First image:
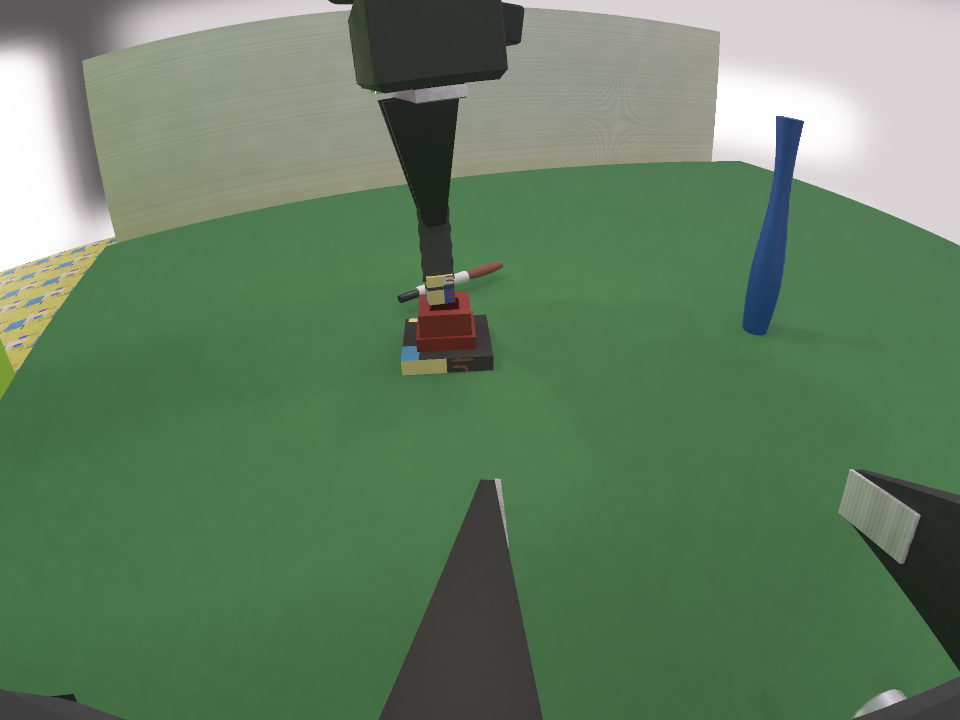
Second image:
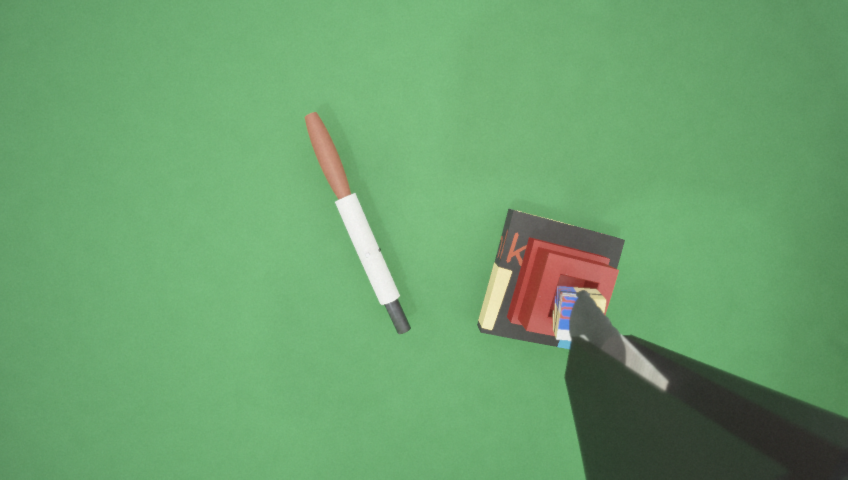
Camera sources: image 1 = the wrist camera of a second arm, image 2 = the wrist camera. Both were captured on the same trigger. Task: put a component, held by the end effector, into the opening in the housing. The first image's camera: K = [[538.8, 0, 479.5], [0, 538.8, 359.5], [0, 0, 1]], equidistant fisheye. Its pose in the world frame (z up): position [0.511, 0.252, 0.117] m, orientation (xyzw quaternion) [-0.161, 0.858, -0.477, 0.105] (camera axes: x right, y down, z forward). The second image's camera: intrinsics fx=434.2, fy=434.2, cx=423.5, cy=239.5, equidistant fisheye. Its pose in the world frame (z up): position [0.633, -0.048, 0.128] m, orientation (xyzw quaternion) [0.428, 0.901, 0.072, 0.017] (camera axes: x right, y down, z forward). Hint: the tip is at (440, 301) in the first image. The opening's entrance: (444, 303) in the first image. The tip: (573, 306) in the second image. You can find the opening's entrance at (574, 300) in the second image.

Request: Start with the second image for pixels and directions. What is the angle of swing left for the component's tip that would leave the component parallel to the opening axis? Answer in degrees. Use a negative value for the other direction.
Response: 12
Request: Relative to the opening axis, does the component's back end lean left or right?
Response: Left
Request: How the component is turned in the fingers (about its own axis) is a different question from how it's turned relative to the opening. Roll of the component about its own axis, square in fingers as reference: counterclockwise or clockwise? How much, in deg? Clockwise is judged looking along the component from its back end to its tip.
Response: 2° clockwise
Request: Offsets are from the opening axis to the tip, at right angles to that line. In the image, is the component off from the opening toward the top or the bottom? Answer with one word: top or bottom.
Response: bottom
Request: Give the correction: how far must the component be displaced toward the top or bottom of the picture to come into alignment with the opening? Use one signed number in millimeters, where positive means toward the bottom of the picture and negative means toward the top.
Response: -1.8 mm
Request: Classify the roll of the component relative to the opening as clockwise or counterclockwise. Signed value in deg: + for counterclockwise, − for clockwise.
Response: 10
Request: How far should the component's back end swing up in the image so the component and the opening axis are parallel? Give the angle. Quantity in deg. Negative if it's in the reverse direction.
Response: -1
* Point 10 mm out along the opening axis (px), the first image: (443, 286)
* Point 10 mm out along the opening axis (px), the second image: (585, 309)
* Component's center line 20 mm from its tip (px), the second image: (584, 325)
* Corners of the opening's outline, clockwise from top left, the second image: (560, 274), (599, 283), (586, 324), (548, 317)
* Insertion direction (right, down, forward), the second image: [-0.03, -0.14, 0.99]
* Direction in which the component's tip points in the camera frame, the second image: [0.17, -0.12, 0.98]
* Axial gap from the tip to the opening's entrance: 1.5 mm
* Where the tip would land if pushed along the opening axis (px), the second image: (572, 305)
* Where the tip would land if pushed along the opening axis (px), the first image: (440, 303)
